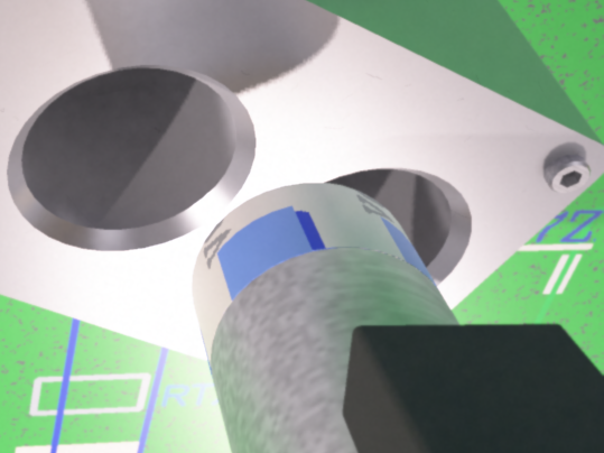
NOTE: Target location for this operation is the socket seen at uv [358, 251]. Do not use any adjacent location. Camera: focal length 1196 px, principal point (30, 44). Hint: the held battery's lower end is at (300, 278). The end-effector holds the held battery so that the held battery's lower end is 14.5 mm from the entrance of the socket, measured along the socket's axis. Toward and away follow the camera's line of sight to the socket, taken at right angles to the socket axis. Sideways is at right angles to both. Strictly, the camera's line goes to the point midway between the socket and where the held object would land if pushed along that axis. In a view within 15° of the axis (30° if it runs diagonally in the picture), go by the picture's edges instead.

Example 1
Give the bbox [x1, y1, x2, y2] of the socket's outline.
[260, 179, 456, 317]
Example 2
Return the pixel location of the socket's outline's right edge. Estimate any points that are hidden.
(455, 216)
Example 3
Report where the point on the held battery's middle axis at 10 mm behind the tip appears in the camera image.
(322, 329)
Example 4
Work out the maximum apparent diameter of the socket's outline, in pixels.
203
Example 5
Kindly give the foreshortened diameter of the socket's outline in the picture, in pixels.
128
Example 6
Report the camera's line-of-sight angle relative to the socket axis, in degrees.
52
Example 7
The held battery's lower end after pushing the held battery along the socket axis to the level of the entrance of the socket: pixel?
(267, 191)
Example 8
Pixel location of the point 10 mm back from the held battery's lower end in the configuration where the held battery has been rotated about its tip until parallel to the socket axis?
(327, 346)
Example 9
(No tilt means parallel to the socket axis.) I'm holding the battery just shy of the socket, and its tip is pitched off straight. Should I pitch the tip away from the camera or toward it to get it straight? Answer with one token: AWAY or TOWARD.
TOWARD
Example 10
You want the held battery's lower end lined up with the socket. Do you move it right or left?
Right
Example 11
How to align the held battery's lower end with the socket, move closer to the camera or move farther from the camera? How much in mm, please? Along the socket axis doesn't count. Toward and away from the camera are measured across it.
17 mm farther
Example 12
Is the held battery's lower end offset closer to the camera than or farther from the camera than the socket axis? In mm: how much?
17 mm closer
